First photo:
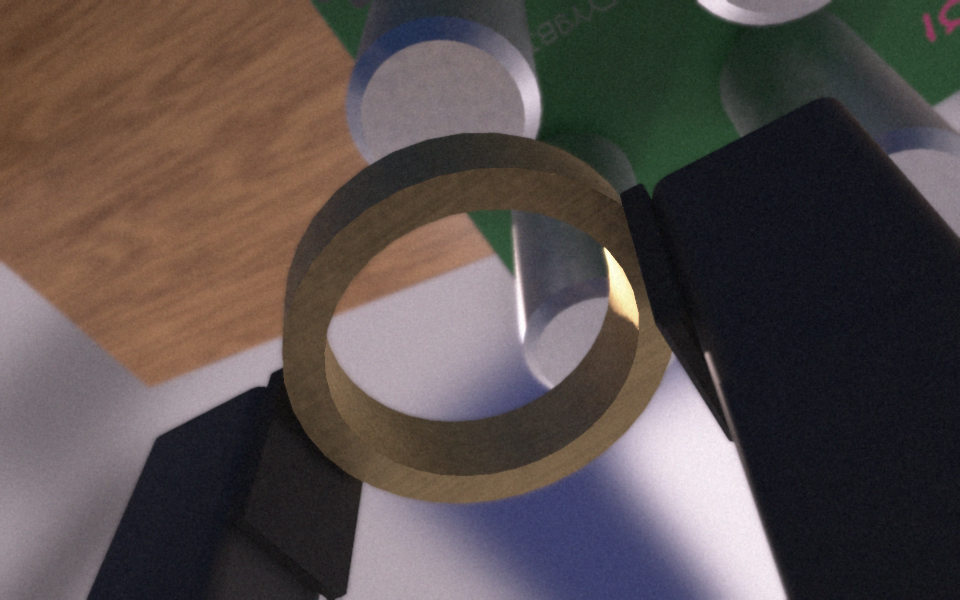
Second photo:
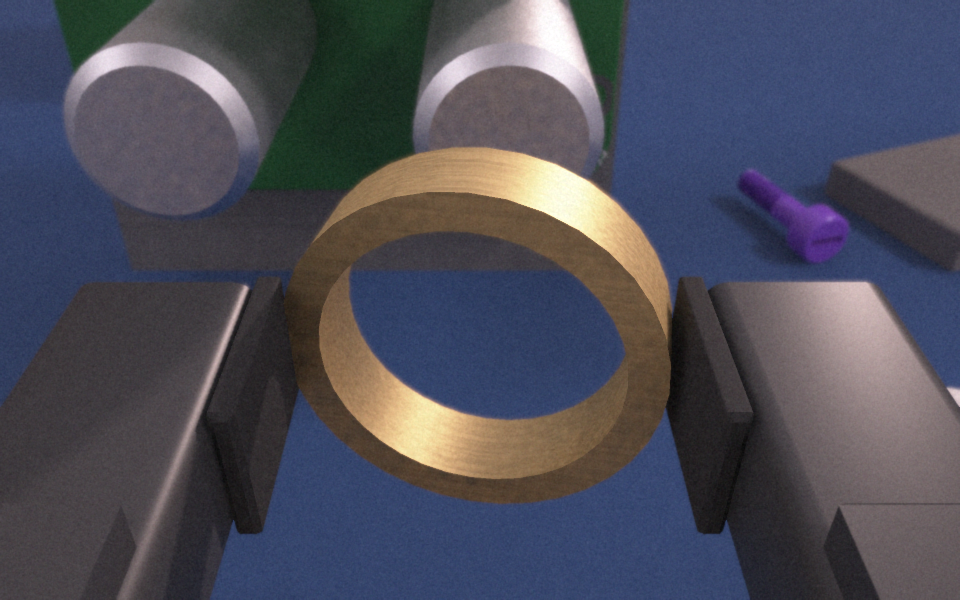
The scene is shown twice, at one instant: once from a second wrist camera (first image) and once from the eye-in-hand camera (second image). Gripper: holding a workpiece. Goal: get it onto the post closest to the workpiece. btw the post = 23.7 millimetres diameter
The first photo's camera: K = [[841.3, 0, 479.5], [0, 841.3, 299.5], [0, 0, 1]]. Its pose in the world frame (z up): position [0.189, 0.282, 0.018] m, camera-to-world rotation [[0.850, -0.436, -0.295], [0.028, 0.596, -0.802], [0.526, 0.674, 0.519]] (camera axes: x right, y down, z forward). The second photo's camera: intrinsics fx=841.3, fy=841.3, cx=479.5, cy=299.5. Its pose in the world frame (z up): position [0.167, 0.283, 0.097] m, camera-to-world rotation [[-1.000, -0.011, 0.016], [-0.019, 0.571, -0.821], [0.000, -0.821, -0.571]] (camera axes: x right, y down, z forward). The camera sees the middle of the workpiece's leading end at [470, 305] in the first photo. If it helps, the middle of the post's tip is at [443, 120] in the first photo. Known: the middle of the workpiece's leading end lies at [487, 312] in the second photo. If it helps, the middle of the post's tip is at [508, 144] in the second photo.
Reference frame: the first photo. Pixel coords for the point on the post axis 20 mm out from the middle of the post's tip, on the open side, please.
[438, 206]

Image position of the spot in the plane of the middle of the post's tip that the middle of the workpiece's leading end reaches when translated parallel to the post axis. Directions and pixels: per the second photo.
[485, 134]

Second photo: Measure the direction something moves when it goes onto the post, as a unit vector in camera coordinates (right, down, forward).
[0.00, -0.57, 0.82]

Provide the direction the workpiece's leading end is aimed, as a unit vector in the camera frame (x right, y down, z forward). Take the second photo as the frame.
[0.20, -0.57, 0.80]

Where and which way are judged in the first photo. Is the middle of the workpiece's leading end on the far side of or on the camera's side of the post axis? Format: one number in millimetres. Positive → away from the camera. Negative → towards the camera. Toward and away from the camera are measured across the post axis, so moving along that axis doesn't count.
-1

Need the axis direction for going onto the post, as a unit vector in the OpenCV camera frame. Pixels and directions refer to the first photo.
[-0.01, -0.60, 0.80]

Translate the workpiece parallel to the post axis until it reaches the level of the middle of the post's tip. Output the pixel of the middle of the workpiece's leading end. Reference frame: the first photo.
[469, 117]

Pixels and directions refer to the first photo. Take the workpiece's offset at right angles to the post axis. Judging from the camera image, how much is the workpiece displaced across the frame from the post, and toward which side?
3 mm toward the right

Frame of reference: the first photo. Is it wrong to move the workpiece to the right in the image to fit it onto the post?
Yes

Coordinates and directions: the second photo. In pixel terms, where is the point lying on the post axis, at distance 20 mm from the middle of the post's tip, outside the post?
[514, 226]

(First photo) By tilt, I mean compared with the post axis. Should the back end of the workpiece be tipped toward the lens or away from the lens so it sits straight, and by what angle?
Away from the lens, 7°

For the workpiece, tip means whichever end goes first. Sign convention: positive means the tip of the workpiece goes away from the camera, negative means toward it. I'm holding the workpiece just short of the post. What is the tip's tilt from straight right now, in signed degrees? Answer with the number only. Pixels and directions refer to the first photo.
7

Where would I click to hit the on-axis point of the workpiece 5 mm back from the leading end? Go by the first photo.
[480, 337]

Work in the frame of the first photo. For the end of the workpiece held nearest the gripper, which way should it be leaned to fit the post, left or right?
left

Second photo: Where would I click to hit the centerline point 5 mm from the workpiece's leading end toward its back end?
[475, 348]

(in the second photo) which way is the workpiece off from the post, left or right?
left

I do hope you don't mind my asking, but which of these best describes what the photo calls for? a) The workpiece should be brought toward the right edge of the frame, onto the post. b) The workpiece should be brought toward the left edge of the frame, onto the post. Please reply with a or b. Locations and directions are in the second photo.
a
